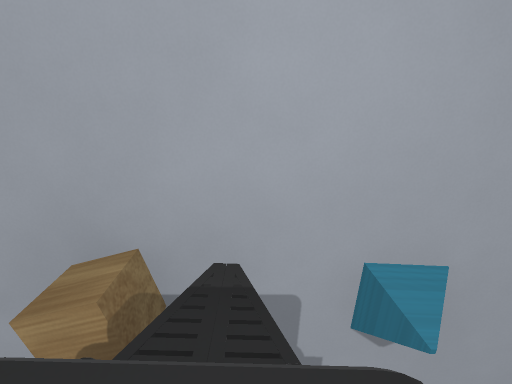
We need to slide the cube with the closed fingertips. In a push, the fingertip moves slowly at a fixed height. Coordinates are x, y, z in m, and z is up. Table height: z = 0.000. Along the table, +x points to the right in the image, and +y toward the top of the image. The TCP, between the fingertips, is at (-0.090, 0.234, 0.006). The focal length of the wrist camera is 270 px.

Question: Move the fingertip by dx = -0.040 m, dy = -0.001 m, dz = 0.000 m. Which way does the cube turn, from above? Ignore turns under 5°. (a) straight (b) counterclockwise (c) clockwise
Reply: b
